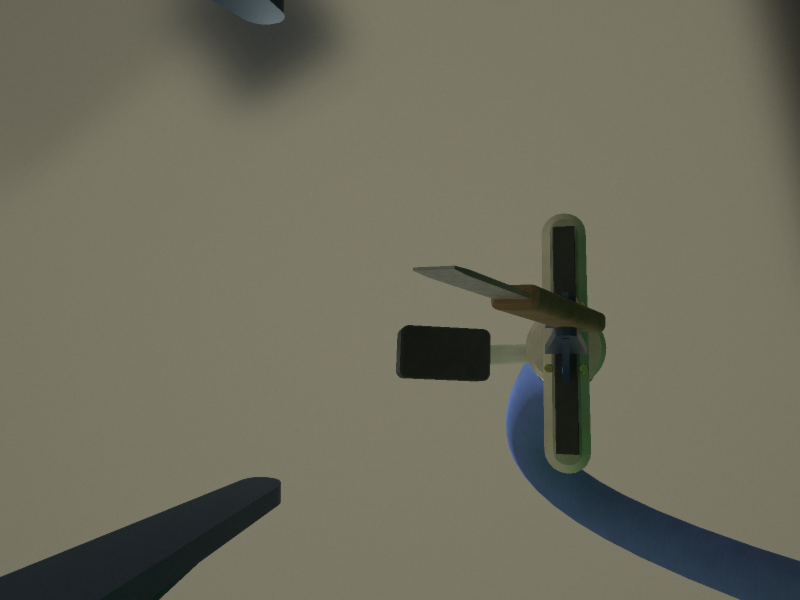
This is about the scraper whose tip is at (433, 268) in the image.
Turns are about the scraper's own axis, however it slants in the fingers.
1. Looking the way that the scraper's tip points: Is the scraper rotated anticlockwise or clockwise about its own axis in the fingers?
anticlockwise

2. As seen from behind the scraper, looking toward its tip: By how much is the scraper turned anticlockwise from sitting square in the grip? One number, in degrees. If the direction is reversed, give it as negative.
+4
